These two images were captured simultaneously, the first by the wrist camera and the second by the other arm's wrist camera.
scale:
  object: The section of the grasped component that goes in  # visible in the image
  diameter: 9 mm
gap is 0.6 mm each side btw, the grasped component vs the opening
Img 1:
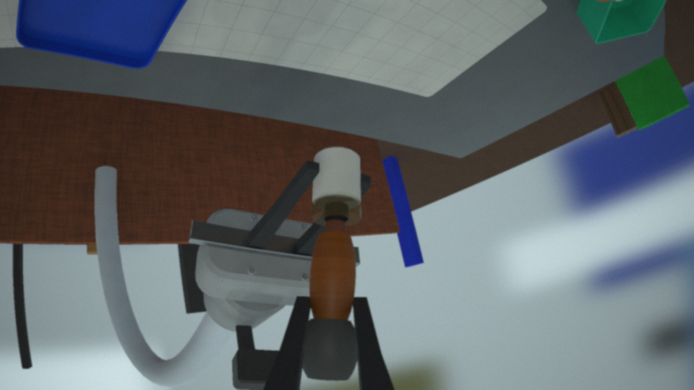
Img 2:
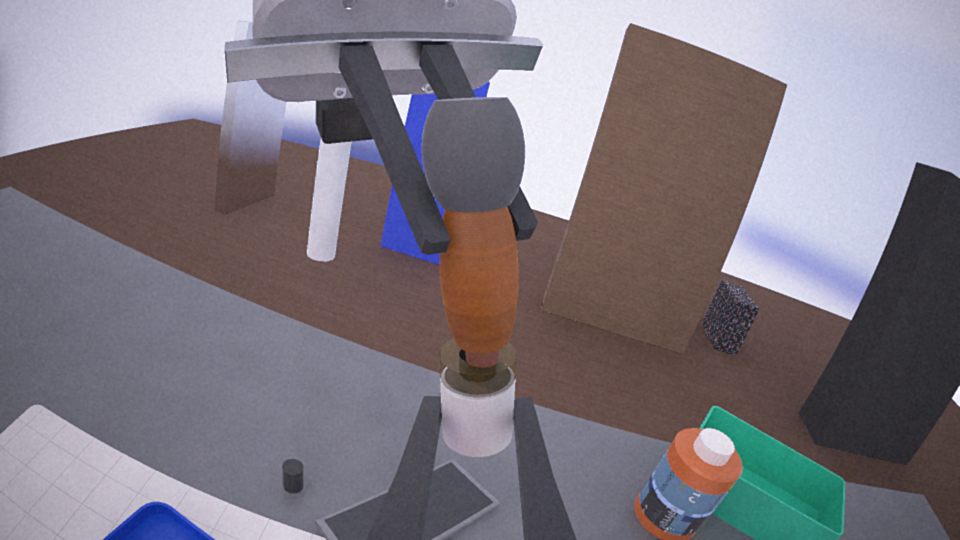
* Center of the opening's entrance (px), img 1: [336, 219]
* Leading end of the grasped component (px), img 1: [335, 223]
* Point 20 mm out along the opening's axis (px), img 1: [335, 265]
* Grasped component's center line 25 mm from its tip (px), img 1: [332, 280]
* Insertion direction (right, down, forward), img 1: [0.00, -0.92, 0.40]
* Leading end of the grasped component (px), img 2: [483, 358]
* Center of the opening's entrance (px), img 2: [477, 353]
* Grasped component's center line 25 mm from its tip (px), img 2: [479, 270]
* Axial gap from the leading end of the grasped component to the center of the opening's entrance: 0.5 mm
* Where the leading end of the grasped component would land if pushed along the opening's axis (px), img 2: [483, 360]
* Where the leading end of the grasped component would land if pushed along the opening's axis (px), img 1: [335, 222]
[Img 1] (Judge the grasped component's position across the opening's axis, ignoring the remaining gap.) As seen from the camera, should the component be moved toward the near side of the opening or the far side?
near
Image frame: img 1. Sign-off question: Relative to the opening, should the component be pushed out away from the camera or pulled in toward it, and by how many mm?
In toward the camera, 3.7 mm
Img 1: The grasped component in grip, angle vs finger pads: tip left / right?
Right
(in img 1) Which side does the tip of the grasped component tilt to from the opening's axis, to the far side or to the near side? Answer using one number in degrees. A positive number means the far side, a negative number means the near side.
1
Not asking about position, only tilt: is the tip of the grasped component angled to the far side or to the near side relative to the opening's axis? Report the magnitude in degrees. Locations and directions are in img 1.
1° to the far side
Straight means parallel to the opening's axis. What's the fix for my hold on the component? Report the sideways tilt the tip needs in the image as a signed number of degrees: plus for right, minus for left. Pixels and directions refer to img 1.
-2°
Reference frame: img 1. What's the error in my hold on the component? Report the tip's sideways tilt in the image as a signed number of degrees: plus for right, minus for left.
2°
